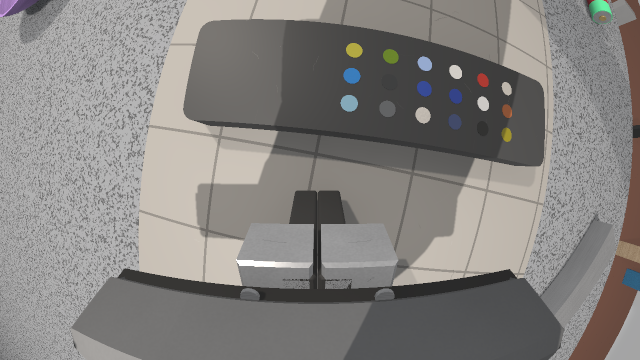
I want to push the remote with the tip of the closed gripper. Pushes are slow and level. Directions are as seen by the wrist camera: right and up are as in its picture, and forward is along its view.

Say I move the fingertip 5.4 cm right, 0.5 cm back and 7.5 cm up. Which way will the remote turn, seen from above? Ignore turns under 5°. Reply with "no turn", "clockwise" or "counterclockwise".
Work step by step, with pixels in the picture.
The push goes from (317, 212) to (423, 62).
In the picture, it goes mostly up.
The center of mass is at (392, 89). Projected to the push's height, it's at (388, 92).
The push's line passes right of the center of mass.
Pushing up, right of the center of mass, turns it counterclockwise.
Answer: counterclockwise
